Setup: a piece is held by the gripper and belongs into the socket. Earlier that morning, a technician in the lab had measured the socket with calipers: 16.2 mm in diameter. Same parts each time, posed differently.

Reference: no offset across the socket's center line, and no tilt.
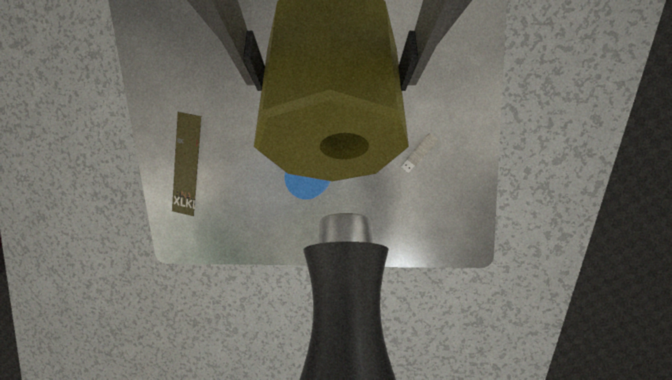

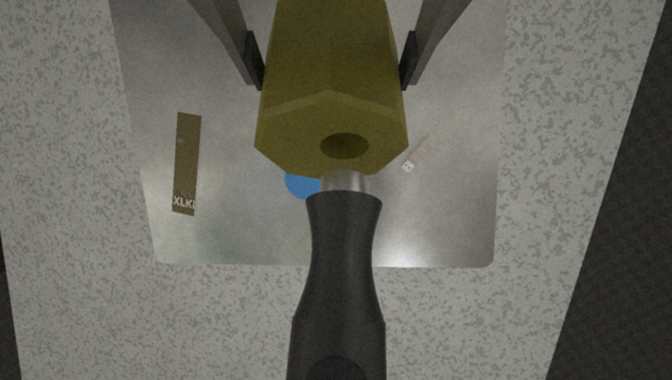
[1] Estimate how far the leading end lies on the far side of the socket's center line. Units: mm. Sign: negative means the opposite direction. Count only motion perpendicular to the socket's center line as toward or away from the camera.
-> 2.1
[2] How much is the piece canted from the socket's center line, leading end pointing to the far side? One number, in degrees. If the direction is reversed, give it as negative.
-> 0
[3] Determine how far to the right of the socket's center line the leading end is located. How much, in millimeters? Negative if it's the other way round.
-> 0.0
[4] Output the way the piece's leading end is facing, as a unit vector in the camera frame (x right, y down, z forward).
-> [0.05, -0.92, 0.39]
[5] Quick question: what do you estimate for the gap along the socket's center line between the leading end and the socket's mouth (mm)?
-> 10.8

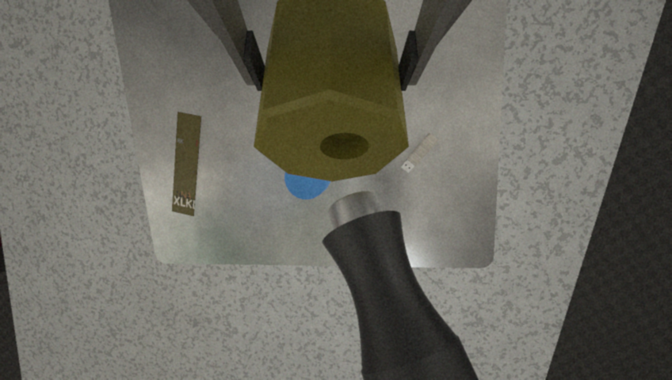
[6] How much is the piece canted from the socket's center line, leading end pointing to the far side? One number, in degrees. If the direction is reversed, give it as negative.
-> 2
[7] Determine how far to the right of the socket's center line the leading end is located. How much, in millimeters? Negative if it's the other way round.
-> 2.0
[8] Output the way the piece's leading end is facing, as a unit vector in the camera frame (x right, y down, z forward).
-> [-0.31, -0.85, 0.43]
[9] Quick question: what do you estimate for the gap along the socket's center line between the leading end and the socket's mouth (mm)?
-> 19.8

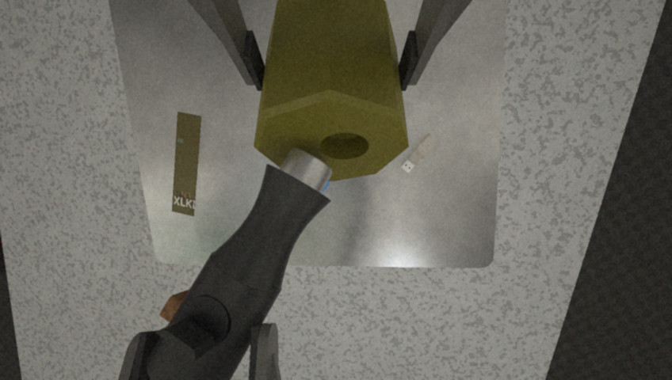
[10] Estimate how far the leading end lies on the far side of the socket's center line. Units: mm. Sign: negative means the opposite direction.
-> 1.7
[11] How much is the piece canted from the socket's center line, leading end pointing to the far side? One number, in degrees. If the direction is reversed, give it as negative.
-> -17
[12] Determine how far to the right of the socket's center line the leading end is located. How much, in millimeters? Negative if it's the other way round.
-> -10.3
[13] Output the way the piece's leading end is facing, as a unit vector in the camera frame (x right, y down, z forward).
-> [0.49, -0.86, 0.11]
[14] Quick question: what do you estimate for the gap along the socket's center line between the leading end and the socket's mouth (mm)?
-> 4.1

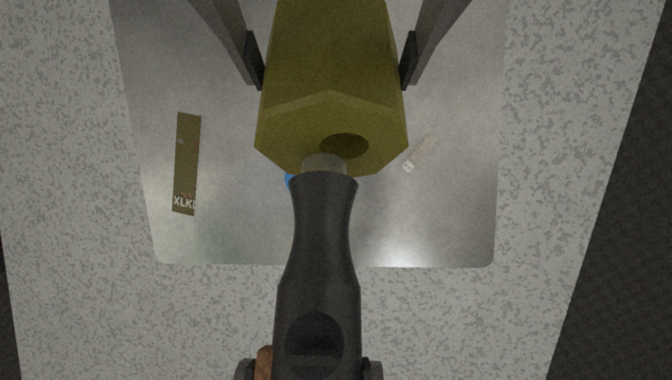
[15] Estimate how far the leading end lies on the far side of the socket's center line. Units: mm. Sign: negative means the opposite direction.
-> 7.3
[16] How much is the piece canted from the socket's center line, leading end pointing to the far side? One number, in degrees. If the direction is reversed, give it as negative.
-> 0
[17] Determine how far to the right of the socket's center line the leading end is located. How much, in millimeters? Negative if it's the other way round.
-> -6.8
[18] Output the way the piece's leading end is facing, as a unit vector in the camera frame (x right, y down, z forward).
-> [0.02, -0.92, 0.39]
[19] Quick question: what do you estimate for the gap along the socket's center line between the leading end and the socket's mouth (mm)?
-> 2.2

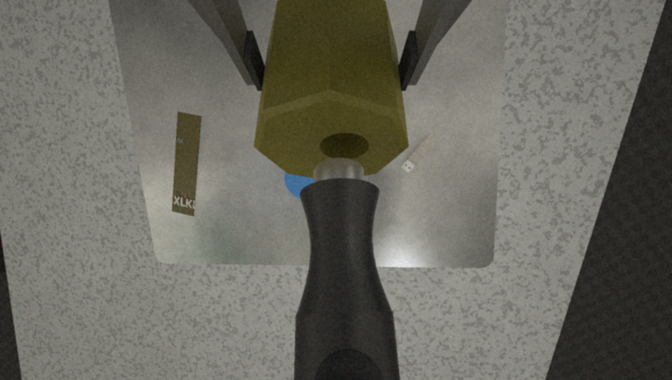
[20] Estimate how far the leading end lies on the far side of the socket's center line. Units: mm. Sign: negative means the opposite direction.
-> -1.5
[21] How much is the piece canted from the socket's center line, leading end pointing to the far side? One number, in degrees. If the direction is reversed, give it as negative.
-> 0
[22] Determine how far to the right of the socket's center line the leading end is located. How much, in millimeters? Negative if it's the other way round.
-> -1.9
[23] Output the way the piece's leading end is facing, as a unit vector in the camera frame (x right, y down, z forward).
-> [-0.03, -0.92, 0.40]
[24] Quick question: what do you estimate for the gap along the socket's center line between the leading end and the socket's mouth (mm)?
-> 9.1

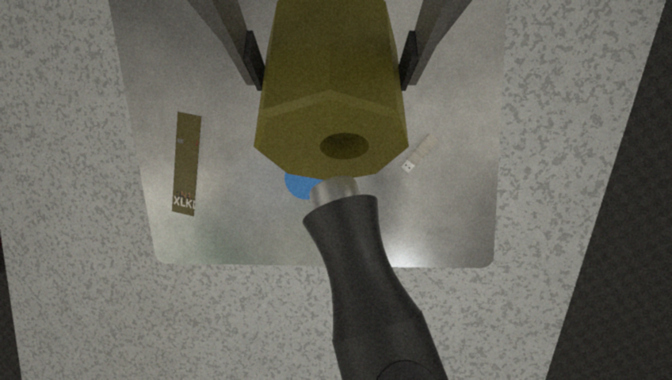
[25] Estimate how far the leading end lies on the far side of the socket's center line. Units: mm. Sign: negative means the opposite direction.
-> 1.7
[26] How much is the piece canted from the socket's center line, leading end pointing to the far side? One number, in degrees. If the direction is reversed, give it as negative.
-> 0
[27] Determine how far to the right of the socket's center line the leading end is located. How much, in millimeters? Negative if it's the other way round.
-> -3.9
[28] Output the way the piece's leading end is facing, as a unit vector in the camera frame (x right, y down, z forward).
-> [-0.29, -0.88, 0.38]
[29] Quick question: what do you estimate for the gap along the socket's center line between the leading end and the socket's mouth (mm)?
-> 13.7

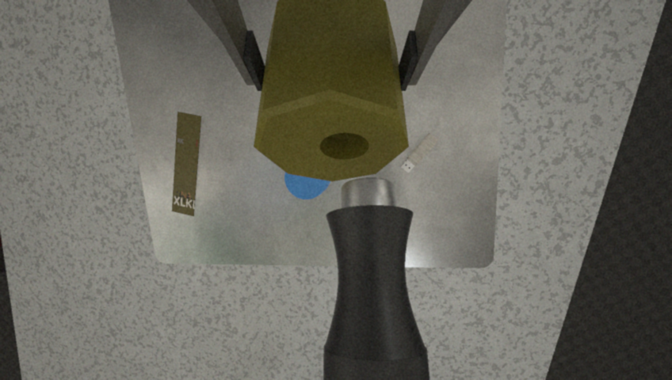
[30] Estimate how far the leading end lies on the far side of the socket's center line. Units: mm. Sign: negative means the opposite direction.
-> -5.0
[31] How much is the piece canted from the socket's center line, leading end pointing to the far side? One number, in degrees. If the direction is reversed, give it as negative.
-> -5
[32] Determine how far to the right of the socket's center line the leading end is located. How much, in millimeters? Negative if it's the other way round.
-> 6.7
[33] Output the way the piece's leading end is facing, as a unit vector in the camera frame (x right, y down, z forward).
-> [0.00, -0.95, 0.31]
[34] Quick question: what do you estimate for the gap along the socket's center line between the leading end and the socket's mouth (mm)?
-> 16.6
